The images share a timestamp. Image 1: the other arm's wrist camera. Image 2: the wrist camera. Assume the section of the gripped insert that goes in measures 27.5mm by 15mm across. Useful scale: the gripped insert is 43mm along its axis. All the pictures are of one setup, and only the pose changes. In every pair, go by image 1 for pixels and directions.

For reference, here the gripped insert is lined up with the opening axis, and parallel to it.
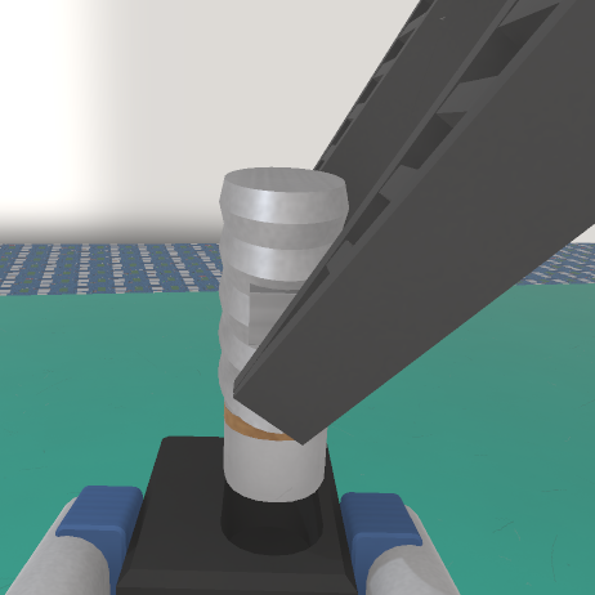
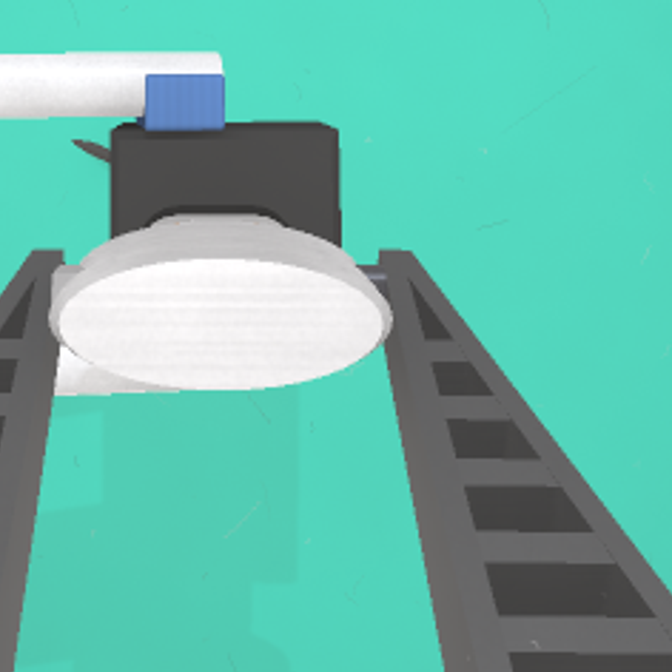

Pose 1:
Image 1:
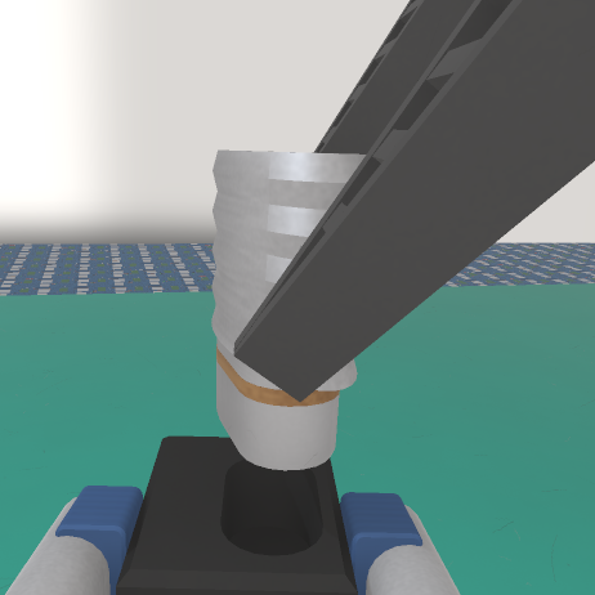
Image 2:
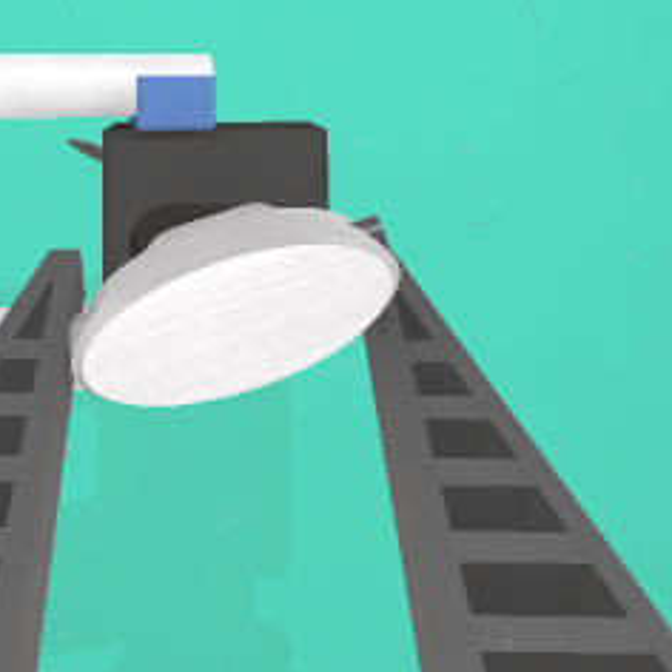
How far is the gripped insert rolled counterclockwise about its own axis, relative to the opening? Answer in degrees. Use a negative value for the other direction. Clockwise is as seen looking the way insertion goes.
17
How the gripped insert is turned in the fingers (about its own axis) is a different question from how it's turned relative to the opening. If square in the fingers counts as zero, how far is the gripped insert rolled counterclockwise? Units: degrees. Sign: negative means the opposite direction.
17
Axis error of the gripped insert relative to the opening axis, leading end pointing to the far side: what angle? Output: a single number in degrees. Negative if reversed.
-2
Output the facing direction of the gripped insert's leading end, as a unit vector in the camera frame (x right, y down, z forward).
[-0.03, 0.96, 0.29]
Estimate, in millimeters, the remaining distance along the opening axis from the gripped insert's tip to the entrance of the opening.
11.2 mm

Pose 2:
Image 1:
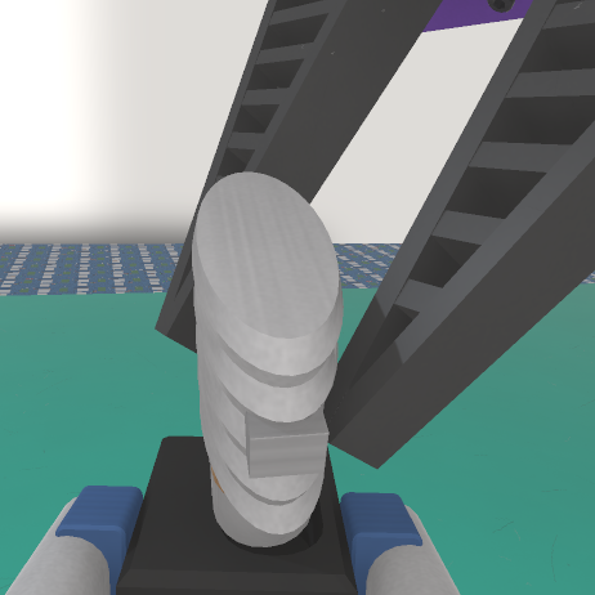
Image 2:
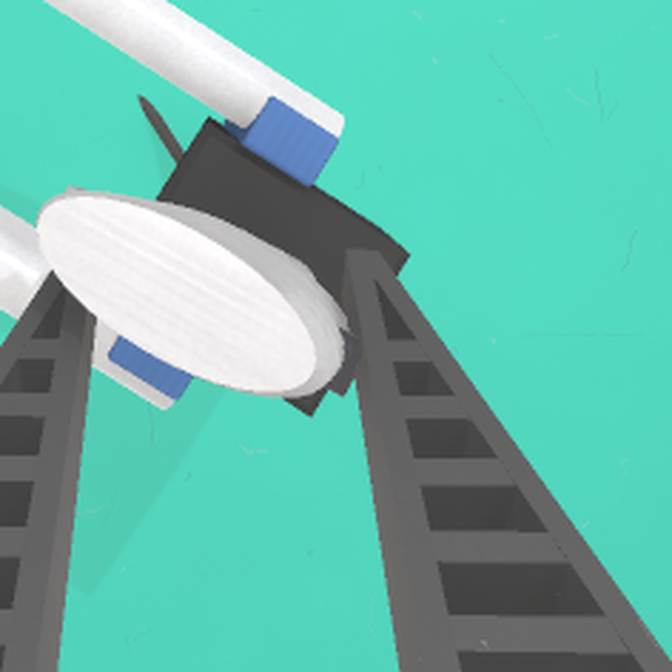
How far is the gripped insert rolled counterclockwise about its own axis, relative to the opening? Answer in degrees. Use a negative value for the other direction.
8
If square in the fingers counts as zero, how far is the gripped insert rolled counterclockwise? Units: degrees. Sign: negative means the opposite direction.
-27
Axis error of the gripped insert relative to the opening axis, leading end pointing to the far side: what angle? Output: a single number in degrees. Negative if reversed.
18
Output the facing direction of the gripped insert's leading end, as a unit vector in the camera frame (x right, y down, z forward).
[-0.02, 0.80, 0.60]
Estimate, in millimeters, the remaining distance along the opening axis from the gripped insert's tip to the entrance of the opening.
4.1 mm

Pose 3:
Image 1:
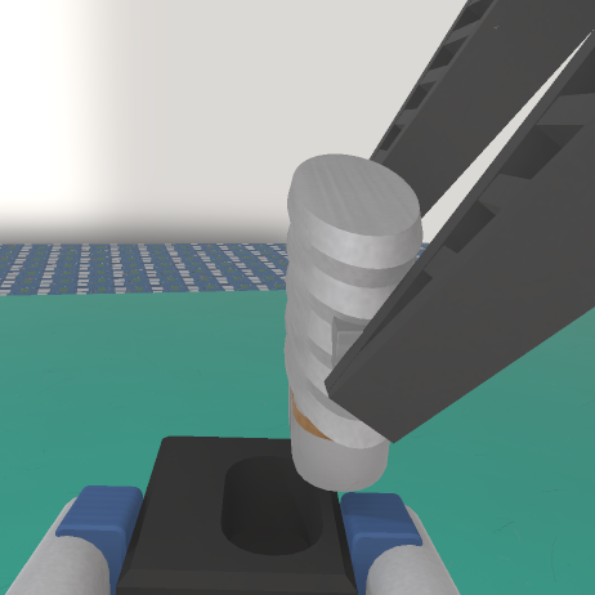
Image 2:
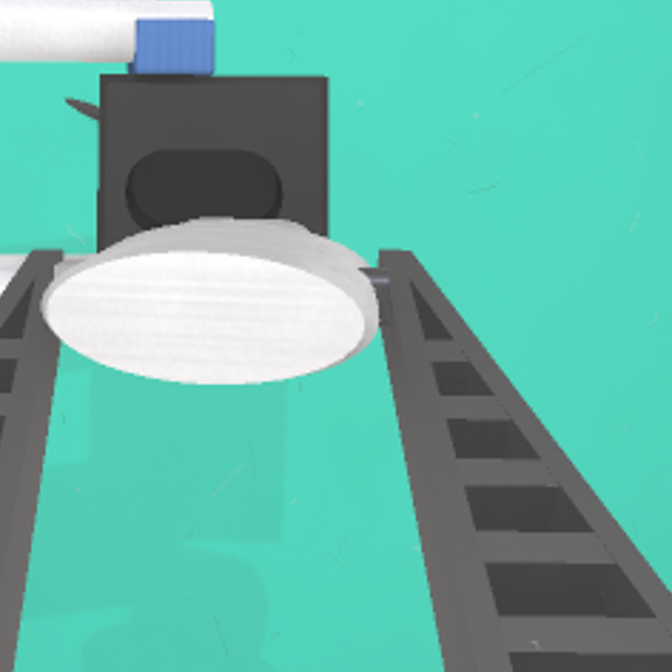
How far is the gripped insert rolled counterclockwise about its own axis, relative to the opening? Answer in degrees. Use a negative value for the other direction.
1
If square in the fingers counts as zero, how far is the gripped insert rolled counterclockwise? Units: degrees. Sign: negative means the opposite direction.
0
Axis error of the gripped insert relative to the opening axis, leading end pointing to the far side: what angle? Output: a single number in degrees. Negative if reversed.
10
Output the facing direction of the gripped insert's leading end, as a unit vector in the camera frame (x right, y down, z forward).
[0.01, 0.87, 0.48]
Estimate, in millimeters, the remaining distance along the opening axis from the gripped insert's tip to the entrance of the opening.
7.7 mm
